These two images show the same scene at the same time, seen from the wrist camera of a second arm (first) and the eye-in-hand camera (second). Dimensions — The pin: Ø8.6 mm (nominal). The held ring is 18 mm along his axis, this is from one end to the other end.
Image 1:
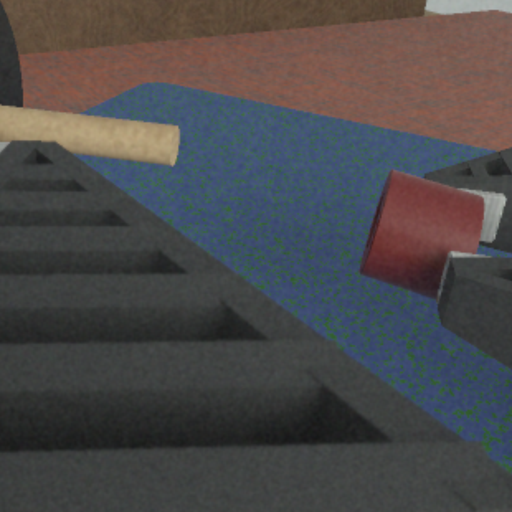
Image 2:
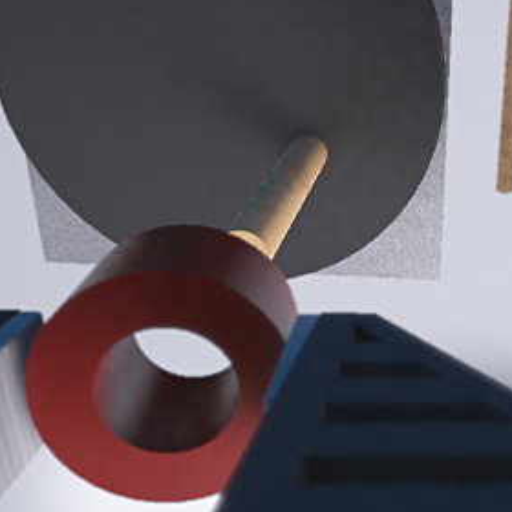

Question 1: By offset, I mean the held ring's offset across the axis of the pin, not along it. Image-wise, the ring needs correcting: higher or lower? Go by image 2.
Lower

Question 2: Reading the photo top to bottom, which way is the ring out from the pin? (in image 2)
Toward the top

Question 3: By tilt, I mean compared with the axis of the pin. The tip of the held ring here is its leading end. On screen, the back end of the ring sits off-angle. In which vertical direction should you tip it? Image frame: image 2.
Down

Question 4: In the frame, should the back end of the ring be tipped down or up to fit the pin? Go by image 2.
down
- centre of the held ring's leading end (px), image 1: (374, 221)
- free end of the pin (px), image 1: (174, 145)
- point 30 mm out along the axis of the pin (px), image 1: (316, 162)
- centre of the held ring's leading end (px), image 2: (193, 325)
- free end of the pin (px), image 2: (242, 256)
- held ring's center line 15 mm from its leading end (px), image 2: (172, 379)
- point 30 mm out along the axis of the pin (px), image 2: (186, 341)
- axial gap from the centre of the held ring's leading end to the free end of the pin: 43.2 mm
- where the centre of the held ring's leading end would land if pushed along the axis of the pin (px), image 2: (272, 203)
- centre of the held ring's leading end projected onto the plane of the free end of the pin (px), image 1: (167, 194)

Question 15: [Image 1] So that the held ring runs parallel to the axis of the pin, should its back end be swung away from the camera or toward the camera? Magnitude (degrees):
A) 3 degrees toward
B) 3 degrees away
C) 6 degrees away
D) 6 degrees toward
C

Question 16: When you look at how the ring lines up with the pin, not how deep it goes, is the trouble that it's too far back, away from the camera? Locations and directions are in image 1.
No
